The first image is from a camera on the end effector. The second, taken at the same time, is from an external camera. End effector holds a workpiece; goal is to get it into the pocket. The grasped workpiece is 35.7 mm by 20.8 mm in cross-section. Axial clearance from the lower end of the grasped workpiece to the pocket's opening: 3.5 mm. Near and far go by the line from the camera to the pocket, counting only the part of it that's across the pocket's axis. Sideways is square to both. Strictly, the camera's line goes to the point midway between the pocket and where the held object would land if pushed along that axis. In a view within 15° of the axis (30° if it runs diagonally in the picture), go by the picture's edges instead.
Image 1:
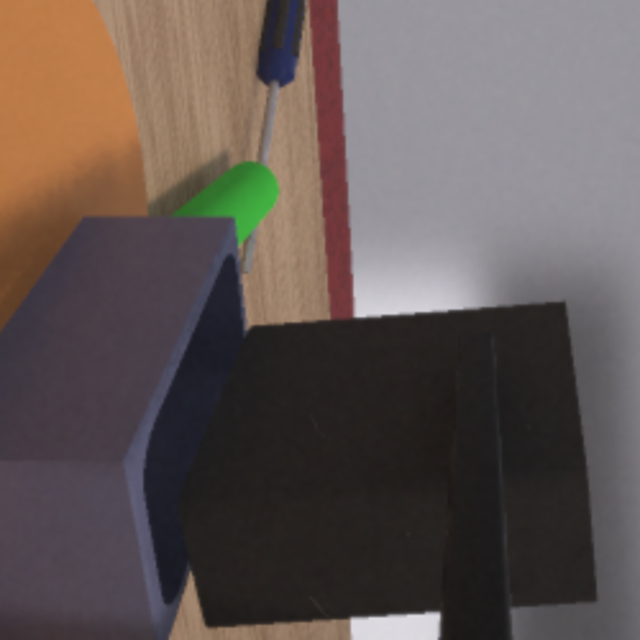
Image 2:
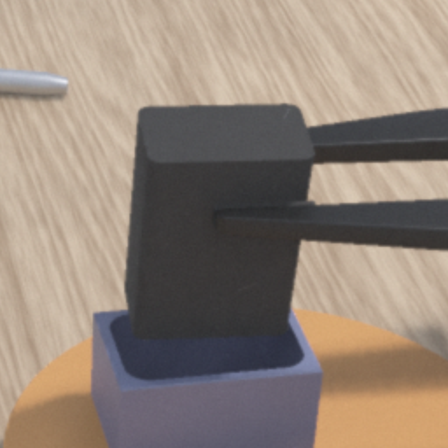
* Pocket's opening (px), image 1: (204, 410)
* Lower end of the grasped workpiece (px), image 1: (232, 460)
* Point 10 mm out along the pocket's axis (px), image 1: (278, 410)
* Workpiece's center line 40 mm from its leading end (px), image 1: (522, 439)
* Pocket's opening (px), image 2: (206, 340)
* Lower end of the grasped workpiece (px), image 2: (205, 308)
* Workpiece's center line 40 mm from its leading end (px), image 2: (221, 163)
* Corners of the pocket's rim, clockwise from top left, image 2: (105, 316), (279, 300), (310, 365), (128, 382)
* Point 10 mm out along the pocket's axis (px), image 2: (208, 303)
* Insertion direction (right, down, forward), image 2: [-0.03, 0.76, 0.65]
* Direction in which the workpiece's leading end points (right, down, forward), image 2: [-0.05, 0.69, 0.72]
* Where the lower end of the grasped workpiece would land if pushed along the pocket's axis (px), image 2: (204, 321)
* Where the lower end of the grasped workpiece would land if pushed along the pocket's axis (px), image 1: (207, 460)

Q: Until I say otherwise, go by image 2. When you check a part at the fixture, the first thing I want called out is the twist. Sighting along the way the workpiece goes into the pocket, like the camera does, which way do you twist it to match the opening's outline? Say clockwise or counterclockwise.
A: counterclockwise

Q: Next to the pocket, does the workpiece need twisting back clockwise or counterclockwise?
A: counterclockwise

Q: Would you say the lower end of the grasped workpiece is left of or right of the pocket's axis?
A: Left

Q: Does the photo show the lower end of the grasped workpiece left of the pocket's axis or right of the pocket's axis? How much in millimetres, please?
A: Left, 0.8 mm

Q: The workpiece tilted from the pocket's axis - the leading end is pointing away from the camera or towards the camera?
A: Away

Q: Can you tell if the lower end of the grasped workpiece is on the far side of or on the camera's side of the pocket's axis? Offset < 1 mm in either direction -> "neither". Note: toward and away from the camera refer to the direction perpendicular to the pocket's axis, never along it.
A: Far side

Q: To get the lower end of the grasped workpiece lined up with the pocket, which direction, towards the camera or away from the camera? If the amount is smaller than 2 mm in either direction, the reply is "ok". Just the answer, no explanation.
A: Towards

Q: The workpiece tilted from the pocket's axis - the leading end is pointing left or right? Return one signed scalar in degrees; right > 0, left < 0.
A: -2

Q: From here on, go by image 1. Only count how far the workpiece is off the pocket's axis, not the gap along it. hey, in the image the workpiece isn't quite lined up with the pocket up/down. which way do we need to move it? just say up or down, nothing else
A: up

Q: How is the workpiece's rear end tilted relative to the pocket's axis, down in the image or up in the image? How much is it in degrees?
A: Up, 4°

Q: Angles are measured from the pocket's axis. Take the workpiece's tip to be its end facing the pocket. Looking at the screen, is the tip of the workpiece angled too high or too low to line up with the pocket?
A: Too low

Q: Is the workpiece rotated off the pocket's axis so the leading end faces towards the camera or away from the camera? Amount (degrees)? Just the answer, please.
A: Away, 4°
